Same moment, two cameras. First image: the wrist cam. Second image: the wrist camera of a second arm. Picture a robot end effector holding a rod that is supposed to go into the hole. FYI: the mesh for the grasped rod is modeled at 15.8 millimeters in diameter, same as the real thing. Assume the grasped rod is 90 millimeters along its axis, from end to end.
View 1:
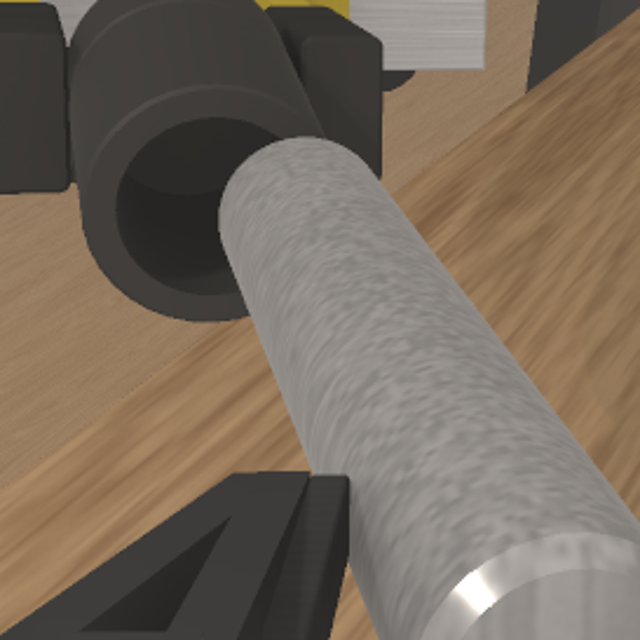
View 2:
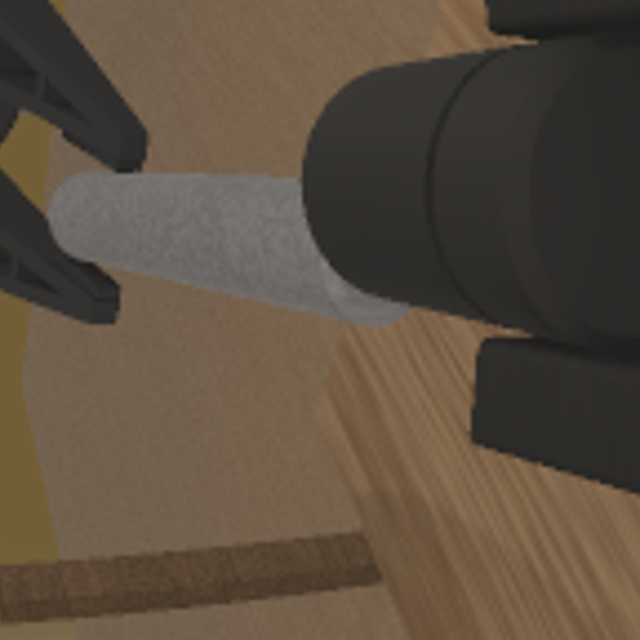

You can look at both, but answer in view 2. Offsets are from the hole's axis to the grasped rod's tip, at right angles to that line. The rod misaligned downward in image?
Yes
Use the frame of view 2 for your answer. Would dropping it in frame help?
No
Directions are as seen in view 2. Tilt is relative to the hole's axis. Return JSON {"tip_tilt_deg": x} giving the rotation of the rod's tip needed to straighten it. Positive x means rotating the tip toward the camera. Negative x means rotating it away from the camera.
{"tip_tilt_deg": 7.8}
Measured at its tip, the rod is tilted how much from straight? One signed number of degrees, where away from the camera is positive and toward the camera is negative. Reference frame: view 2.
+7.8°
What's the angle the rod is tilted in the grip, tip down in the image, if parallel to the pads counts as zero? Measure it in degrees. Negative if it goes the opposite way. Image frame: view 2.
-14.9
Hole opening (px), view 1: [215, 208]
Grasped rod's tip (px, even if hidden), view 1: [301, 214]
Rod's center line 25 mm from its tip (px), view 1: [346, 294]
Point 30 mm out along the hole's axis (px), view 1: [255, 352]
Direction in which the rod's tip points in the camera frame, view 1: [-0.30, -0.31, 0.90]
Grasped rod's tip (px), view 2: [386, 254]
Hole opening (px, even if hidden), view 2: [404, 183]
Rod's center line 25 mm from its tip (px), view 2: [273, 239]
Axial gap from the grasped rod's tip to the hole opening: 2.8 mm
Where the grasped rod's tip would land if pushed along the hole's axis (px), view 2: [398, 256]
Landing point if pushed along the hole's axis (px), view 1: [296, 203]
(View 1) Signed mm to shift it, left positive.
7.5 mm
